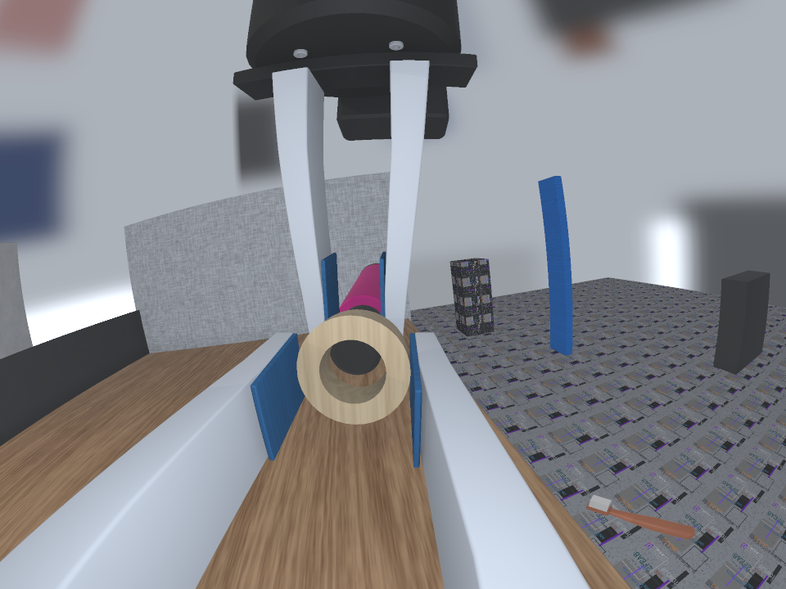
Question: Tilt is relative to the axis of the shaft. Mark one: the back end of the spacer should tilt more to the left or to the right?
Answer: right
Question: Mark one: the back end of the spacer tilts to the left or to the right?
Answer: left
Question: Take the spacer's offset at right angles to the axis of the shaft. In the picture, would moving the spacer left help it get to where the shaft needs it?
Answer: Yes
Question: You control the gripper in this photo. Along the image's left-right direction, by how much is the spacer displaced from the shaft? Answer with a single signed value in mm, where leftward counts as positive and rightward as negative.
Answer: -1.9 mm
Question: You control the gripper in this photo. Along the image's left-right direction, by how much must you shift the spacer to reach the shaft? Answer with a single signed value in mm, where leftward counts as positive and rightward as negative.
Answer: +1.9 mm
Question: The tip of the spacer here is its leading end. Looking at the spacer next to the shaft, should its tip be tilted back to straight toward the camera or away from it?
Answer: Its tip should be tilted back toward the camera.
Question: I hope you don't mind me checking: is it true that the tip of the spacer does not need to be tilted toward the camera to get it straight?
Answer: No
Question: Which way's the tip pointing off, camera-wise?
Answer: Away from the camera.
